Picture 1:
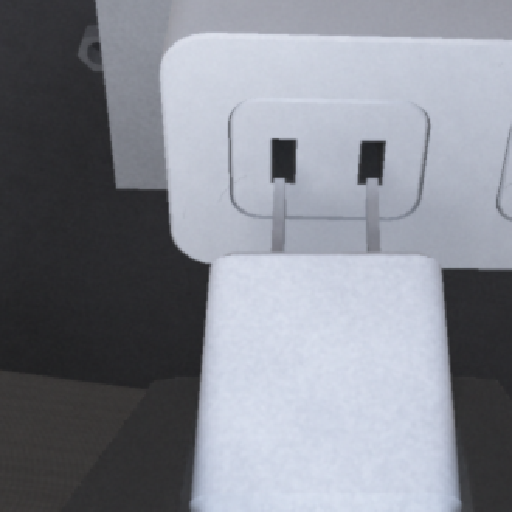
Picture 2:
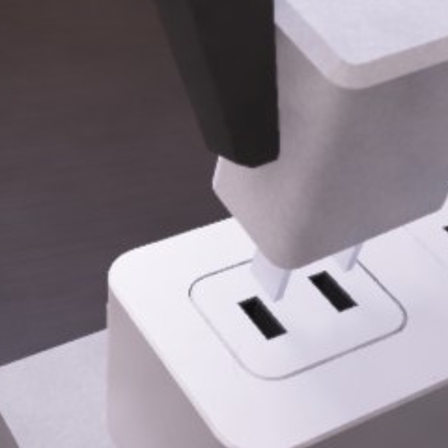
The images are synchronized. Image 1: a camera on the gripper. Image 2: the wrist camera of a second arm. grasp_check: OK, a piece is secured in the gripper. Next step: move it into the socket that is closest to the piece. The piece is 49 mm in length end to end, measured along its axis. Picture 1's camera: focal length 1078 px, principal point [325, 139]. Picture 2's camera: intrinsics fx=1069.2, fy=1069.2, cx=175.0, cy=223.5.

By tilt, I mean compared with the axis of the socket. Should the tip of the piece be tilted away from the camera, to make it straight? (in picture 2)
No
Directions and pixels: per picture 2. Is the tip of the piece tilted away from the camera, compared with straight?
Yes
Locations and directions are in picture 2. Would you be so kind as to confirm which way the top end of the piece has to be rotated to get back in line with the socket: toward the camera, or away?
Away
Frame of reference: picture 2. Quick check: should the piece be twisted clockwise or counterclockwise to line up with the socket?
clockwise
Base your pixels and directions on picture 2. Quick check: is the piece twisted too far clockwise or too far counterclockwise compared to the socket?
counterclockwise
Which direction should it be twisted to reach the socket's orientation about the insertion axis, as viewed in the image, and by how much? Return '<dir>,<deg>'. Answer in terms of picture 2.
clockwise,2
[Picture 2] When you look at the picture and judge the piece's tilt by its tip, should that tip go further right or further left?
The tip should go further right.
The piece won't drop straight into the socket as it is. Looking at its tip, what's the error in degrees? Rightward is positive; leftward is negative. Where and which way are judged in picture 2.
-6°
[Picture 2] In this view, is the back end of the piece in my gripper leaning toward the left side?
No
